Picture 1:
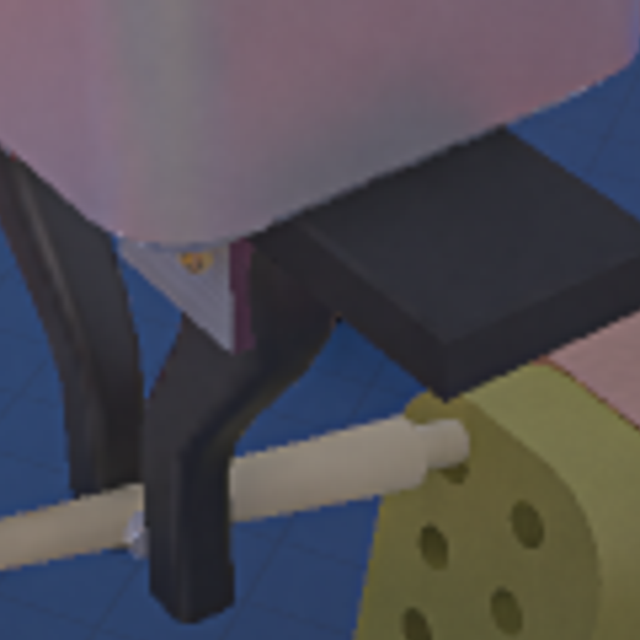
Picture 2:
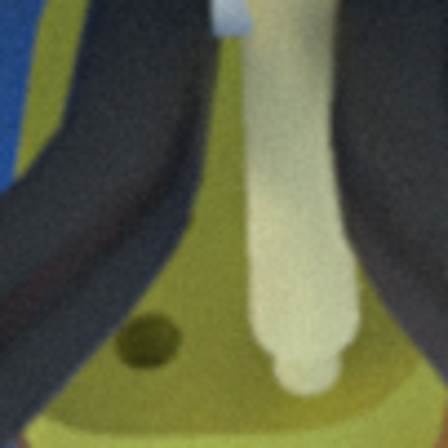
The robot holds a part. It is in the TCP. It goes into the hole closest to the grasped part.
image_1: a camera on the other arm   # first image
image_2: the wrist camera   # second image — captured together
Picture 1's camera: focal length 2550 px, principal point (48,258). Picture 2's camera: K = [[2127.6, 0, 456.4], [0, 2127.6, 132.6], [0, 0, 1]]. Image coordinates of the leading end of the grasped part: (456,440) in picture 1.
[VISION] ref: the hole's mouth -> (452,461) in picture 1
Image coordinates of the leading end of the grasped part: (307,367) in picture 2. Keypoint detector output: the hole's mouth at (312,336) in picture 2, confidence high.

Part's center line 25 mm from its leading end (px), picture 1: (251,487)
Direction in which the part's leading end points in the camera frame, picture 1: [0.88, -0.15, 0.44]
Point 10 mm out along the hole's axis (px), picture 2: (299,257)
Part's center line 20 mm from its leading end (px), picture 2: (298,201)
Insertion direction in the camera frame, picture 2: [0.04, 0.62, 0.78]
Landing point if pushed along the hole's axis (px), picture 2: (308,369)
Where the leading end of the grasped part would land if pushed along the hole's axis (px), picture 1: (458,440)
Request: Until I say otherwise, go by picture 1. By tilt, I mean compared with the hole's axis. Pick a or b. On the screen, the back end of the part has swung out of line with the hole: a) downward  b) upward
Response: b
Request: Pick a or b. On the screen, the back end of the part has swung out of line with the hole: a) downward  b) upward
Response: b
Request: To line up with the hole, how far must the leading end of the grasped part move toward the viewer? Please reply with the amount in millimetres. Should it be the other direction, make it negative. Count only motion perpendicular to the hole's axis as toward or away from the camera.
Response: -2
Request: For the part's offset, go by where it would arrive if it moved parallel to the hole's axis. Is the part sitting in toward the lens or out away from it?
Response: in
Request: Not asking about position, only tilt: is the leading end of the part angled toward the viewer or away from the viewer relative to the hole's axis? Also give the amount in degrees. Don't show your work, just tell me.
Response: Toward, 3°
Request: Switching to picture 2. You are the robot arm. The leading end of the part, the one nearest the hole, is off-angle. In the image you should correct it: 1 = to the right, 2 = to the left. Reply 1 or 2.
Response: 1
